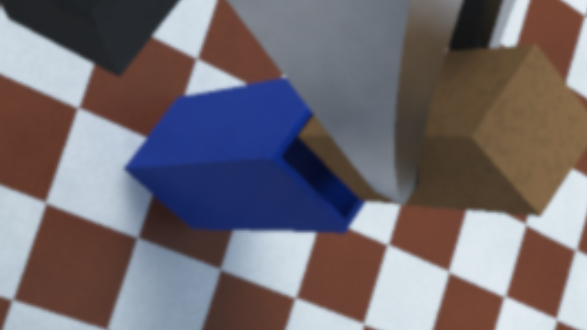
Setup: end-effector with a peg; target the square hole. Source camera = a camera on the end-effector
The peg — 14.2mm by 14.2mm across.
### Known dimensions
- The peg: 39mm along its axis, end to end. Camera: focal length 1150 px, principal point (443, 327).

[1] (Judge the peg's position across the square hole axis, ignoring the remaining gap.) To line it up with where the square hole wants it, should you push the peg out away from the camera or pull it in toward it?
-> Push out
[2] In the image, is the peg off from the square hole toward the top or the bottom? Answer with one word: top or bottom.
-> top
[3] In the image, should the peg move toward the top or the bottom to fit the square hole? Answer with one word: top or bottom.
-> bottom
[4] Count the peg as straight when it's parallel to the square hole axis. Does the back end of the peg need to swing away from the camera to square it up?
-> Yes
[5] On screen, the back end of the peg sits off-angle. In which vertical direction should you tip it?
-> Up
